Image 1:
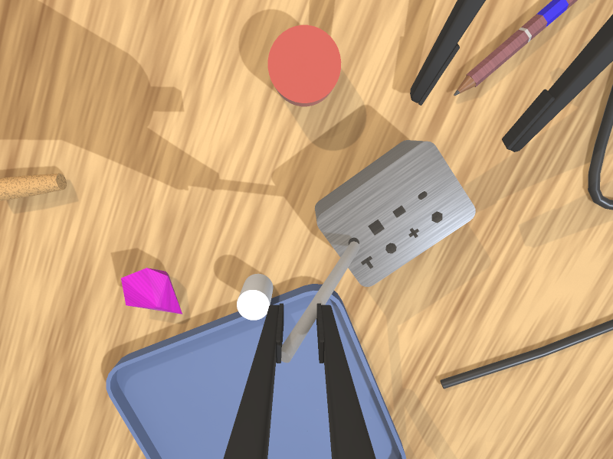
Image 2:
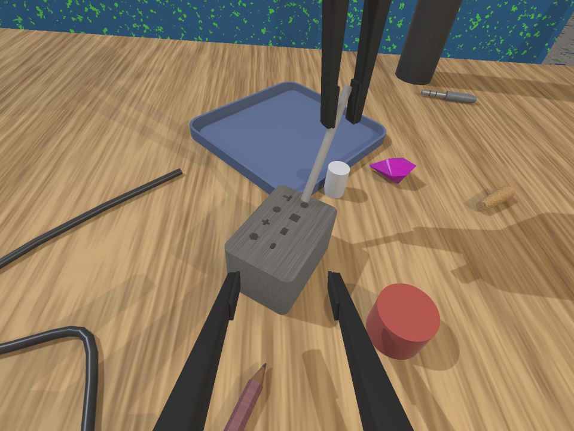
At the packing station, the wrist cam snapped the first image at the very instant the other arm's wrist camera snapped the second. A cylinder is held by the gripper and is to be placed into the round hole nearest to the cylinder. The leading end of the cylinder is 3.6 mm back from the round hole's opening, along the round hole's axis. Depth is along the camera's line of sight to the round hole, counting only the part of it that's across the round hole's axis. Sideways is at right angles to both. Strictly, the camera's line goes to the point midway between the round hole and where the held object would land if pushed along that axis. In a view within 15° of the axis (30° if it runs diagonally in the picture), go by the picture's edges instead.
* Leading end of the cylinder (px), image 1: [354, 246]
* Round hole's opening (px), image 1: [353, 242]
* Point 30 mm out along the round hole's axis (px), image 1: [362, 262]
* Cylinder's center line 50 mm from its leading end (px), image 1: [311, 314]
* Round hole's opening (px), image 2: [304, 205]
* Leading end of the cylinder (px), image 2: [304, 200]
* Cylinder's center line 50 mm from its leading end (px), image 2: [333, 124]
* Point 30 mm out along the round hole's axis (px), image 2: [310, 168]
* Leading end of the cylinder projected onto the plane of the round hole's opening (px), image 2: [303, 204]
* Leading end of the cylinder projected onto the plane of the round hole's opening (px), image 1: [353, 244]
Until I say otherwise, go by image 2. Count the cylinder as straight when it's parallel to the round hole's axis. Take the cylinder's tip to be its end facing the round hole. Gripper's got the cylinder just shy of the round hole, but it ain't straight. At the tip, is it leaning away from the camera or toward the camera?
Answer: Toward
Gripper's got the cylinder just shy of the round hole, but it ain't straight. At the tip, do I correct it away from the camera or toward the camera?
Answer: Away
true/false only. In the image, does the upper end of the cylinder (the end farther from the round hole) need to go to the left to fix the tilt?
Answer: true
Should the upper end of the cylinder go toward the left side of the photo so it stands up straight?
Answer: Yes
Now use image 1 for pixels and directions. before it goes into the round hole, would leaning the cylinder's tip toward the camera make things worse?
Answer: yes
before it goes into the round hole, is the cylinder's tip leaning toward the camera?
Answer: yes
